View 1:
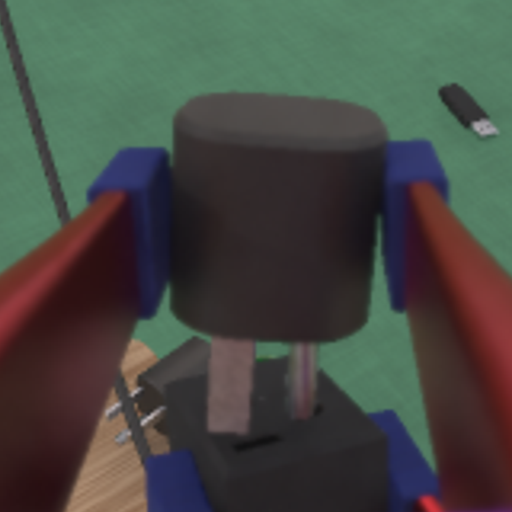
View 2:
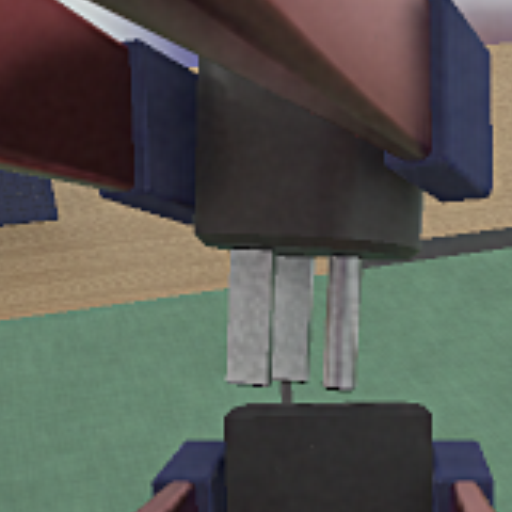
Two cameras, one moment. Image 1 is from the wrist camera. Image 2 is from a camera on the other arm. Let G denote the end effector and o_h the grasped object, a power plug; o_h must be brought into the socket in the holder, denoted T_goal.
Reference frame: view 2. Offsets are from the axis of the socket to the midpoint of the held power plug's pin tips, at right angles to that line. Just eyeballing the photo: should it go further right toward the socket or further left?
It should go further right.

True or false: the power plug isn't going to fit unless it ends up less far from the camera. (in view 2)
False

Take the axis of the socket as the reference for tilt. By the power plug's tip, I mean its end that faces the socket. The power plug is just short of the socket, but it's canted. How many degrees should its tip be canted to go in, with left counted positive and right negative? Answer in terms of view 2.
-4°

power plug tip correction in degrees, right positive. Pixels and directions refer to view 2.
4

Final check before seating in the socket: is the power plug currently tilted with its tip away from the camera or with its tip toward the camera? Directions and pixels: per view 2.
It is tilted with its tip 5° away from the camera.
